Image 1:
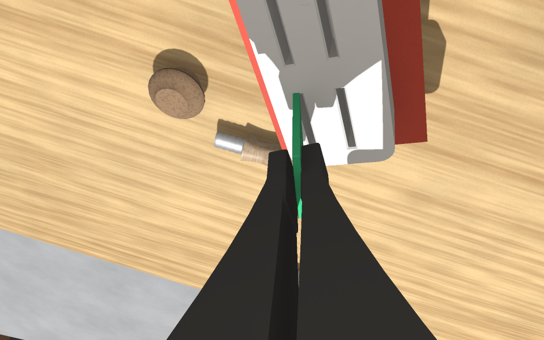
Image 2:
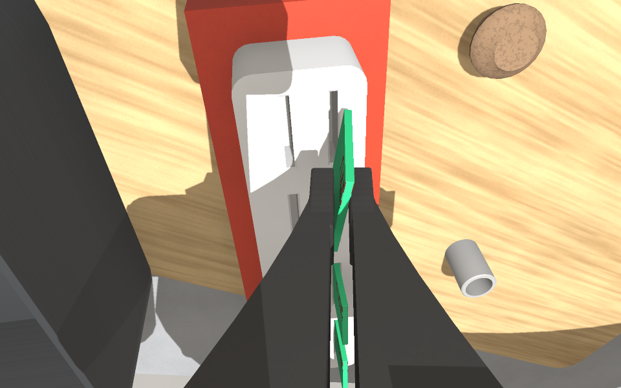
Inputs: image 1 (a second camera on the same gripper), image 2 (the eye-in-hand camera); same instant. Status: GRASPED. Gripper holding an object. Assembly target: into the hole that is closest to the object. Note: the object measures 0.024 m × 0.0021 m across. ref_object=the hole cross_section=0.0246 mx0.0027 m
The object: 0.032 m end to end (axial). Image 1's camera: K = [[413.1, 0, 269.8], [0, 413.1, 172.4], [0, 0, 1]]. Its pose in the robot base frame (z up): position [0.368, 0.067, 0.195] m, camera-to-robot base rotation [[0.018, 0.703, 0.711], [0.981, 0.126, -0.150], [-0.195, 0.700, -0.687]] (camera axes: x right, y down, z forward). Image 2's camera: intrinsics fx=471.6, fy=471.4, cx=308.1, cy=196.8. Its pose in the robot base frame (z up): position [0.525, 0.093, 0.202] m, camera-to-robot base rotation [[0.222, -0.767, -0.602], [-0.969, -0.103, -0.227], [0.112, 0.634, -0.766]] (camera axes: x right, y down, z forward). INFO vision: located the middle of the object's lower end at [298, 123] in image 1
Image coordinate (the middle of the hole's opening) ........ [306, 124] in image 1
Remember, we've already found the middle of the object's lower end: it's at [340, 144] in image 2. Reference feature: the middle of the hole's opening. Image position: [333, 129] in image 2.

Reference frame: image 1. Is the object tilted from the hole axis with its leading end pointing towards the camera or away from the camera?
away

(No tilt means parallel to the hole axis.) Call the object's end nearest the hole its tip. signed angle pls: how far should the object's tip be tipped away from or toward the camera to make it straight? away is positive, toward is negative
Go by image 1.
-5.1°

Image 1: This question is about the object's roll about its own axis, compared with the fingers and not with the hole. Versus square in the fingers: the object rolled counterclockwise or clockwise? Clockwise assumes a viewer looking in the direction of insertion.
clockwise

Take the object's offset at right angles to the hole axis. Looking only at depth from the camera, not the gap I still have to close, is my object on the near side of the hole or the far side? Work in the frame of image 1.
It's on the near side.

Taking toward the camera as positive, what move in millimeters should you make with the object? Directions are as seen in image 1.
-2.3 mm

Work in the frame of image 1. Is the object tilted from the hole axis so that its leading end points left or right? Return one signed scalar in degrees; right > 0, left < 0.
-7.9

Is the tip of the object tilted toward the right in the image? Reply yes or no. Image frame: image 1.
no

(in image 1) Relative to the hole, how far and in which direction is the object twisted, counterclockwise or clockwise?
It's twisted 10.0° clockwise.

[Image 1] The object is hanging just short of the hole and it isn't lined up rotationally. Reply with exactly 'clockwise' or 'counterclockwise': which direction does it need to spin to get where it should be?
counterclockwise

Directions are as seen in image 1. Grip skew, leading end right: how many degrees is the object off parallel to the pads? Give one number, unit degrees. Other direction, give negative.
0.0
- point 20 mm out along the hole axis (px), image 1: [297, 164]
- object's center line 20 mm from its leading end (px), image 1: [298, 162]
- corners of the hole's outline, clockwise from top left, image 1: [293, 95], [301, 94], [317, 151], [310, 151]
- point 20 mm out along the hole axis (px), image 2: [345, 169]
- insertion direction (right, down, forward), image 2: [-0.11, -0.63, 0.77]
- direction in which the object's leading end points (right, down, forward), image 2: [0.05, -0.66, 0.75]
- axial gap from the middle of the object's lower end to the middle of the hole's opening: 3.2 mm
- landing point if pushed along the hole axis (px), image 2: [339, 138]
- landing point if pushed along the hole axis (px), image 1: [300, 118]

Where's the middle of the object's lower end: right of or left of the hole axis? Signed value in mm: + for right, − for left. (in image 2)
0.8
